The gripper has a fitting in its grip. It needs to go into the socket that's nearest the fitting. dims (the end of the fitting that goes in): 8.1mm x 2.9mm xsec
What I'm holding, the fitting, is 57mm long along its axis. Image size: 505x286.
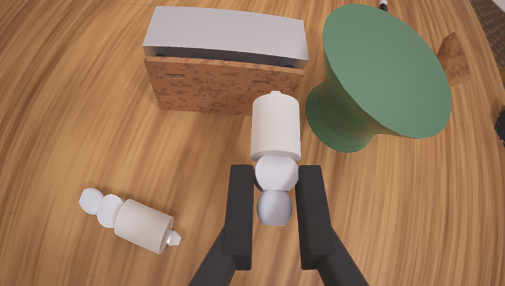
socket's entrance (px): x=260, y=83
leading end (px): x=275, y=91
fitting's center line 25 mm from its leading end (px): x=275, y=145
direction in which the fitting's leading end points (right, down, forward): [0.04, -0.93, 0.38]
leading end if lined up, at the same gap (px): x=260, y=96
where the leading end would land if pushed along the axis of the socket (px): x=275, y=78
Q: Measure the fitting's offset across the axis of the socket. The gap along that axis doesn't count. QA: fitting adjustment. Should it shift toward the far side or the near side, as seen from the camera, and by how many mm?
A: Far side, 3.5 mm
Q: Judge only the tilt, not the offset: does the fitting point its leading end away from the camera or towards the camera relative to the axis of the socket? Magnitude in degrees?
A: 1° away
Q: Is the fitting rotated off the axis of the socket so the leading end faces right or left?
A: right
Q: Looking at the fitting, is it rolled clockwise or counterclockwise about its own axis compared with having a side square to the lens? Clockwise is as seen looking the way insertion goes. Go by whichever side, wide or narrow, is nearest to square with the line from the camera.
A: clockwise
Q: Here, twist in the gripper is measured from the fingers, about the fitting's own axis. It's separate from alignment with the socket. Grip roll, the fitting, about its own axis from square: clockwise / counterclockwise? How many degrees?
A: 8° clockwise
